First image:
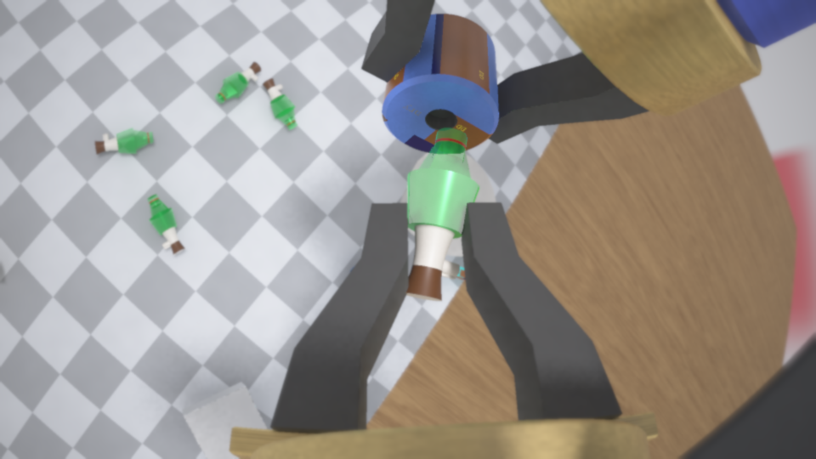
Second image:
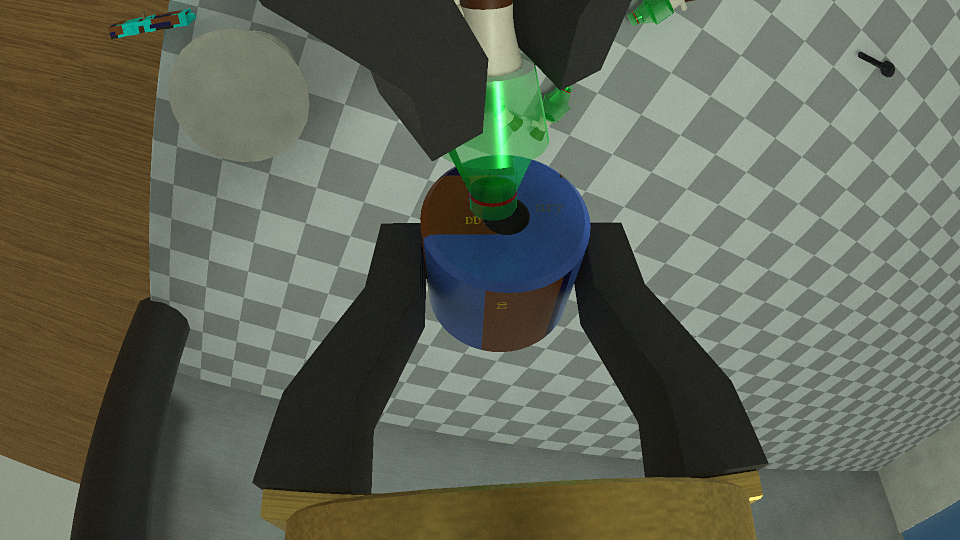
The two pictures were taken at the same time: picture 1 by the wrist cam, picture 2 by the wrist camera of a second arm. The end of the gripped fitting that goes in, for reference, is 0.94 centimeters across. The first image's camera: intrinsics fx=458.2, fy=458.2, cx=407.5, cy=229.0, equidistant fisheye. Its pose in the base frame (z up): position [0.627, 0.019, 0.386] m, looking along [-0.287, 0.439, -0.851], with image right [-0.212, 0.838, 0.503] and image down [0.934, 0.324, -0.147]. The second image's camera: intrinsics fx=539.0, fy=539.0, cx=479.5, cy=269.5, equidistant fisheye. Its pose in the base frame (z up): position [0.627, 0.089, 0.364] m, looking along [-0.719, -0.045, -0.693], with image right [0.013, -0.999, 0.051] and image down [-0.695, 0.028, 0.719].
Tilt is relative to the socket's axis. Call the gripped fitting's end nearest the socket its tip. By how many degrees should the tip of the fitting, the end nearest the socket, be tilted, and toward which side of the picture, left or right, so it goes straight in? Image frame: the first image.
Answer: 6.8° to the left
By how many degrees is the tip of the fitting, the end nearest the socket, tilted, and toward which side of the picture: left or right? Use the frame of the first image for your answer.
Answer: 6.8° to the right
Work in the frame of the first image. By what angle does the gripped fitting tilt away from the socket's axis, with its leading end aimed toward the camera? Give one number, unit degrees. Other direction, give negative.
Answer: 15.2
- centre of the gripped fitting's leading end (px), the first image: (452, 134)
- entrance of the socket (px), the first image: (441, 120)
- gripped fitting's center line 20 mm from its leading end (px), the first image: (441, 196)
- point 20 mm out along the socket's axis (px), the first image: (437, 171)
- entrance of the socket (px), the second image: (506, 215)
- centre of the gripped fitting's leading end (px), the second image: (493, 207)
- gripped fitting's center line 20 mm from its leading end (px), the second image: (490, 118)
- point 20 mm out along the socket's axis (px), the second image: (512, 150)
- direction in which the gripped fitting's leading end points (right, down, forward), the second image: [0.04, 0.73, 0.68]
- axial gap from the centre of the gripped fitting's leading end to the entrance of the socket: 5.7 mm
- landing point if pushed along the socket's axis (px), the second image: (492, 223)
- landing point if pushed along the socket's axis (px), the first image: (452, 121)
